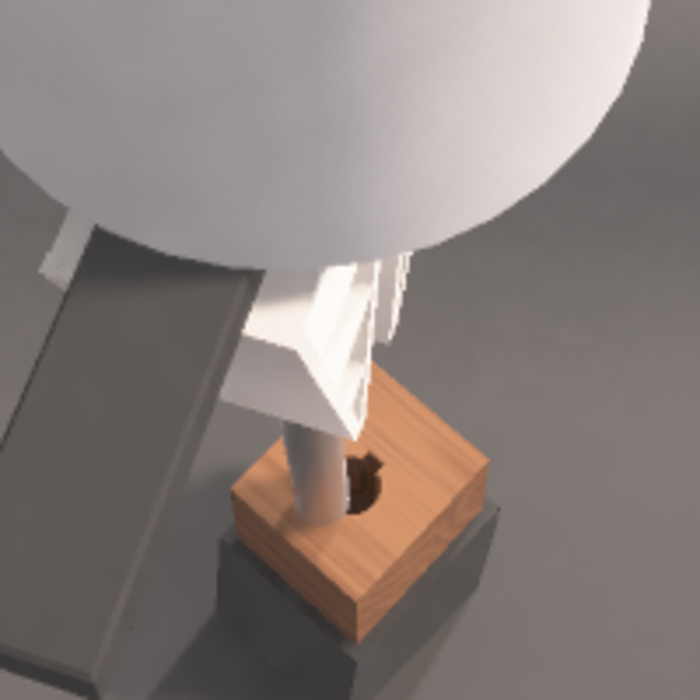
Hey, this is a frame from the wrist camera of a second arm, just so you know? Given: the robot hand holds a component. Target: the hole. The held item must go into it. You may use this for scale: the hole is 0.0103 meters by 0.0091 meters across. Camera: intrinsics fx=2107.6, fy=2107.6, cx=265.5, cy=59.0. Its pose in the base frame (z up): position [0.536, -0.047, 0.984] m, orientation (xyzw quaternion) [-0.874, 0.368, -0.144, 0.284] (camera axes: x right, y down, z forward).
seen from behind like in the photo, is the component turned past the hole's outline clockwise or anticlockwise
anticlockwise

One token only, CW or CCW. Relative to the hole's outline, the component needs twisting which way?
CW

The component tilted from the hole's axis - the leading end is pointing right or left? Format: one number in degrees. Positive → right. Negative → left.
1

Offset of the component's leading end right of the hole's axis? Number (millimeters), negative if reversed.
-4.1

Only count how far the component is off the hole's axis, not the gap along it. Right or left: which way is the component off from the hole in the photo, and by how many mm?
Left, 4.1 mm

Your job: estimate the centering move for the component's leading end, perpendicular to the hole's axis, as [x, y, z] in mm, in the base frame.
[4.9, -0.9, 0.6]

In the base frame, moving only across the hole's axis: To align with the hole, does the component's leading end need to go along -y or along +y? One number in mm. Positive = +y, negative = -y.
-0.9

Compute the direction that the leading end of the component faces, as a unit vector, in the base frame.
[0.20, 0.05, -0.98]

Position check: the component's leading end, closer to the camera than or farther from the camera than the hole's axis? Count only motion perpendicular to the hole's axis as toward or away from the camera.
Closer

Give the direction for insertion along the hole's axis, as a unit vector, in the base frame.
[0.12, 0.00, -0.99]

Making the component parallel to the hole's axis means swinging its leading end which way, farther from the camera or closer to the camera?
Closer

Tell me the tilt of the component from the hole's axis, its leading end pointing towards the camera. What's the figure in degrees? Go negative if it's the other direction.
-5

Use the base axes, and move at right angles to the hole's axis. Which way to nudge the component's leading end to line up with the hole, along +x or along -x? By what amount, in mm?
4.9 mm +x

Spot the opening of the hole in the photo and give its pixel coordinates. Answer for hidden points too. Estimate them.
(349, 485)

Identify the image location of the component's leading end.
(321, 499)

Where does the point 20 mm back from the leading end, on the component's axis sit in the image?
(316, 460)

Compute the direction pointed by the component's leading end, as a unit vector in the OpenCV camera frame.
[0.06, 0.45, 0.89]

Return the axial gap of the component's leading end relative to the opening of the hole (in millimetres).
2.3

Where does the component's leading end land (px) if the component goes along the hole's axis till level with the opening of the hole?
(322, 505)
